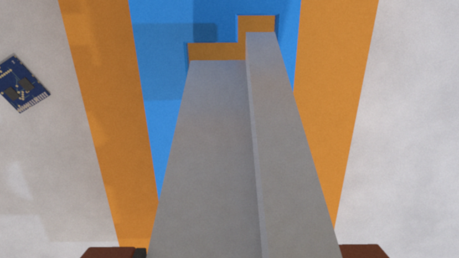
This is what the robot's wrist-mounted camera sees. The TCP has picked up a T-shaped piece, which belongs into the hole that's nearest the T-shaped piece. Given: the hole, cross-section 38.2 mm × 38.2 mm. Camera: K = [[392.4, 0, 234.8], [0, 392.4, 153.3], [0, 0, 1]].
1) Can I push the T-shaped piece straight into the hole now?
Yes. It's lined up and straight, so push it straight in.

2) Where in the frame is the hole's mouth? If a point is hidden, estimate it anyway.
(230, 61)

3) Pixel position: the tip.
(232, 71)

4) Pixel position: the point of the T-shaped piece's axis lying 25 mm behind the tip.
(232, 99)

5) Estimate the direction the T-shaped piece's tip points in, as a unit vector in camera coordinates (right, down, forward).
[-0.01, -0.57, 0.82]

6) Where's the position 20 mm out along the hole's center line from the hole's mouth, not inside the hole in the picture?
(230, 79)

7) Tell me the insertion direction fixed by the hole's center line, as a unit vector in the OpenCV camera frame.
[-0.01, -0.57, 0.82]

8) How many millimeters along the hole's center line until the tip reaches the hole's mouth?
11.1 mm

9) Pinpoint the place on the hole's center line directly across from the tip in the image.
(230, 70)

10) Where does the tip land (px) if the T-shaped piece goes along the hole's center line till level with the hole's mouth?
(232, 61)

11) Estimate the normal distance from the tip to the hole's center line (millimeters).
0.6 mm
